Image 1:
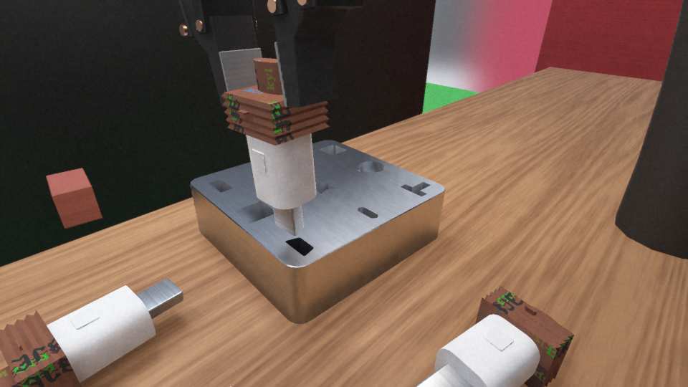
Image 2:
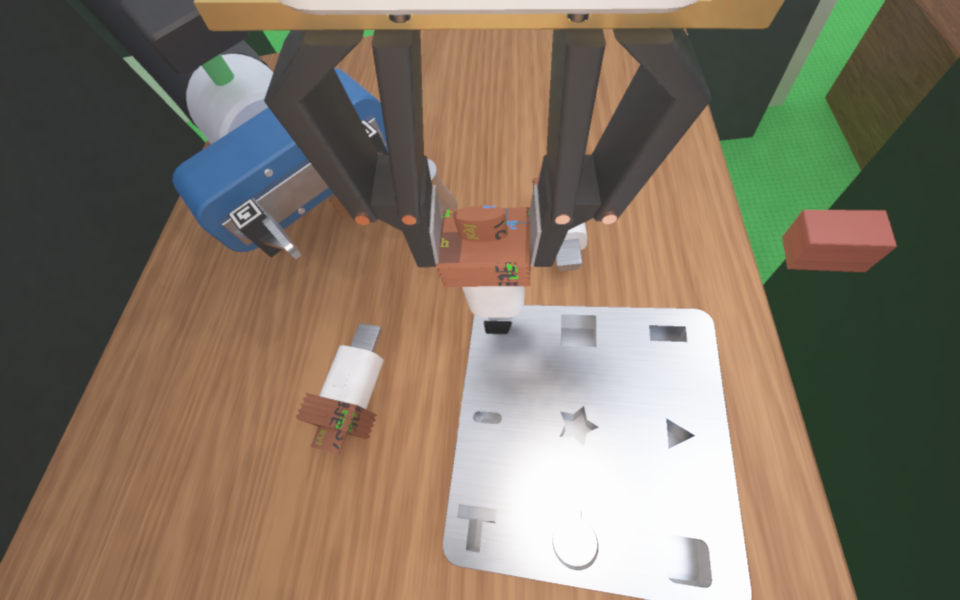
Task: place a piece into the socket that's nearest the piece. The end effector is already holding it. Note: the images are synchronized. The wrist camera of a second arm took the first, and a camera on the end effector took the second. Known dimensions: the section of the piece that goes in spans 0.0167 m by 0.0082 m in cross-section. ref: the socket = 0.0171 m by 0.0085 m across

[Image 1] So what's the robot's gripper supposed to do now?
Swing the piece's back end 3° right, pivoting on its lower end. Twist it 3° clockwise, as seen from its back end. Shift the piece 4.5 mm right and 0.9 mm towards the camera. Then guide it straight in.
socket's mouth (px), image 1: (300, 245)
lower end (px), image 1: (290, 227)
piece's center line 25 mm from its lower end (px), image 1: (285, 184)
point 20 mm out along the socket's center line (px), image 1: (299, 213)
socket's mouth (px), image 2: (497, 327)
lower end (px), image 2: (500, 314)
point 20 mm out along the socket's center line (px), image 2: (491, 312)
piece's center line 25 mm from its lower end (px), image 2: (495, 291)
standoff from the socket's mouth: 11.3 mm
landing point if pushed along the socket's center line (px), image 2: (503, 322)
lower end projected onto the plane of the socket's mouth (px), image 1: (291, 245)
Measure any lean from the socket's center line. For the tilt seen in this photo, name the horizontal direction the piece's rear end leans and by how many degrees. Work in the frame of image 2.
Right, 3°
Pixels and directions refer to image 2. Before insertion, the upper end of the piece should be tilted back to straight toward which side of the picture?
Left
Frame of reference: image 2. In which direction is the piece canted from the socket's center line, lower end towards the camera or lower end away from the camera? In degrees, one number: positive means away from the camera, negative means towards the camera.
-1
